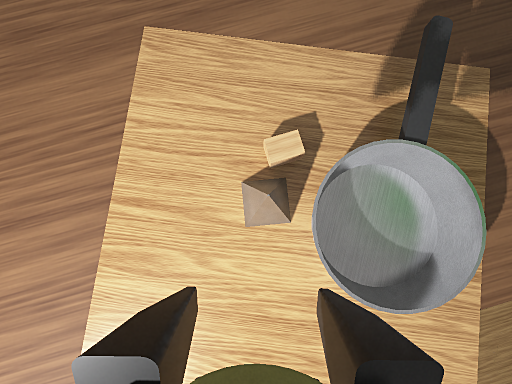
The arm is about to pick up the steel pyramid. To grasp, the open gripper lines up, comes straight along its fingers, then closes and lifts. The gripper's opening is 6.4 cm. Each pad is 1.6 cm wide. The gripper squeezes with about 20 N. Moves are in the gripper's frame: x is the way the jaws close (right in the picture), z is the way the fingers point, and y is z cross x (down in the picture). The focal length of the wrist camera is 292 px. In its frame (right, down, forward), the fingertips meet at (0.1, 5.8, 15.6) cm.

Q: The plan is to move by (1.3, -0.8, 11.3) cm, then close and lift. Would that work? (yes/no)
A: no

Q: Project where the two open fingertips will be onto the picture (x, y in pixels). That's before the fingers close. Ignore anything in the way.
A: (237, 208) and (308, 208)

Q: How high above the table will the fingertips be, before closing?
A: 7.0 cm

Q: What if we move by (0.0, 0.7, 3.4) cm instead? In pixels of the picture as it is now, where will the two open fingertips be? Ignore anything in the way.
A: (208, 273) and (306, 274)

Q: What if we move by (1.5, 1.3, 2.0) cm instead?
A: (228, 296) and (333, 297)

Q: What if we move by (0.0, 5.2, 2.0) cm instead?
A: (207, 345) and (305, 346)

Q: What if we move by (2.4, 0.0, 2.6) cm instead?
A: (243, 272) and (347, 273)

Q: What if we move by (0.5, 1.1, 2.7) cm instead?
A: (214, 284) and (315, 286)

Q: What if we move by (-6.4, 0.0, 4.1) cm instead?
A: (113, 257) and (209, 258)

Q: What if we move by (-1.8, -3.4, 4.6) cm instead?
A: (180, 208) and (279, 209)
